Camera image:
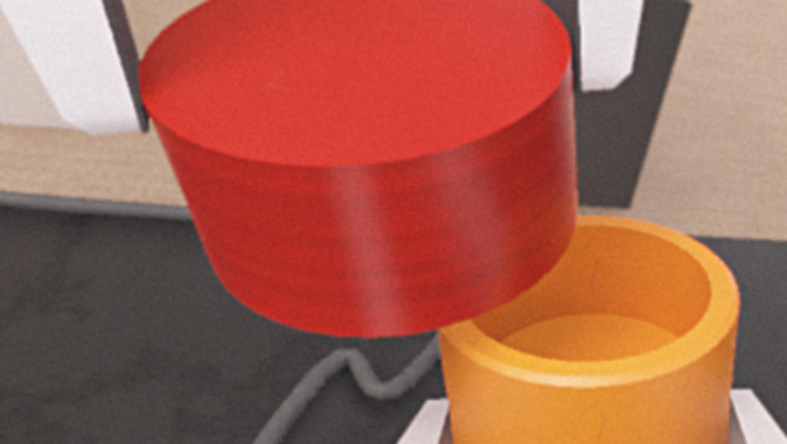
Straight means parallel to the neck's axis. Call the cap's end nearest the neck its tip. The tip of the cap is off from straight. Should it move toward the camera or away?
toward
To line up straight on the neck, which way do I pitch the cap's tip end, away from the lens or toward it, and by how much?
Toward the lens, 8°
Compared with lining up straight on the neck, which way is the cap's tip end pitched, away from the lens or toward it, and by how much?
Away from the lens, 8°
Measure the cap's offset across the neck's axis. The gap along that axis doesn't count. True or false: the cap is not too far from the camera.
False
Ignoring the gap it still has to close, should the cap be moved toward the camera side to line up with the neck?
Yes
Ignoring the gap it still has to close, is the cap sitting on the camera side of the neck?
No
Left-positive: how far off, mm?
20 mm
